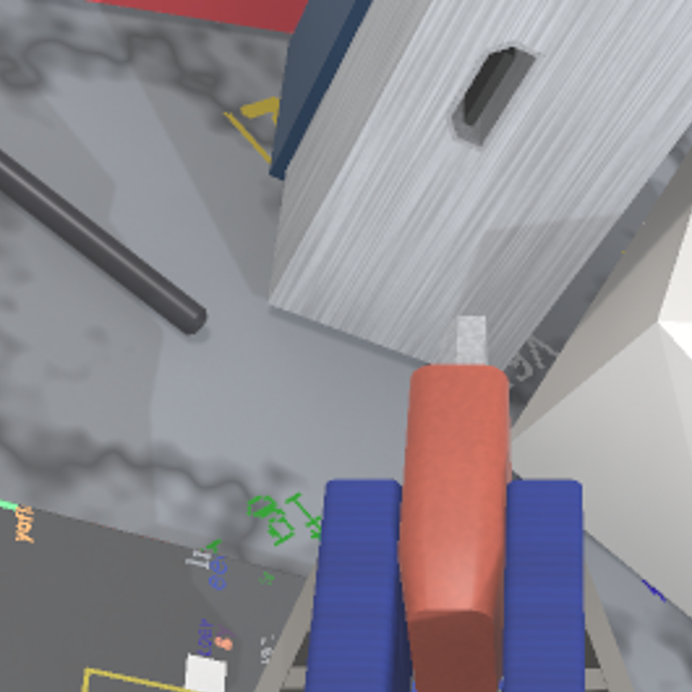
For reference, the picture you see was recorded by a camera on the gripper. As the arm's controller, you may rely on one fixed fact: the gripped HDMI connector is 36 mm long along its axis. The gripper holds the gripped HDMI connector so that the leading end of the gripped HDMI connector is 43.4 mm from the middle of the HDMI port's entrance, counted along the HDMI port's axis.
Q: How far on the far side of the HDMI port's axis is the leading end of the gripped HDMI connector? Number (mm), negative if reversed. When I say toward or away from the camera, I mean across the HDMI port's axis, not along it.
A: -0.5
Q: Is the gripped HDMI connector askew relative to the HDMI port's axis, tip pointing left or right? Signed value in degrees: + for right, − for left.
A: 0
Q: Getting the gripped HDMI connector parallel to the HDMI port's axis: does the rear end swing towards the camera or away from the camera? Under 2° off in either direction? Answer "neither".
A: neither
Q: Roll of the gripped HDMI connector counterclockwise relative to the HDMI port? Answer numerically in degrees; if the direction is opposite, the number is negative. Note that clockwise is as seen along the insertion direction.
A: 29
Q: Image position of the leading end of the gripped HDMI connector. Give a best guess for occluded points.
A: (466, 364)
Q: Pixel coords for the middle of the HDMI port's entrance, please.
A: (488, 94)
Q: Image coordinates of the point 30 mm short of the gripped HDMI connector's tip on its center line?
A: (455, 607)
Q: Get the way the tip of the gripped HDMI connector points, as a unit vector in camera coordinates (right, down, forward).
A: [0.00, -0.83, 0.55]
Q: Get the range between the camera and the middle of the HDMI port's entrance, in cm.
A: 19.4 cm
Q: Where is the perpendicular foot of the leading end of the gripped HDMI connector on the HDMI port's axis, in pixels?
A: (478, 368)
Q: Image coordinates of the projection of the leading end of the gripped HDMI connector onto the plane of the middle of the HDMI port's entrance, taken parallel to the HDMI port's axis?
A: (477, 90)
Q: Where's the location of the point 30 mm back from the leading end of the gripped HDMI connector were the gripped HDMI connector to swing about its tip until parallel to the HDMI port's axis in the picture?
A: (455, 607)
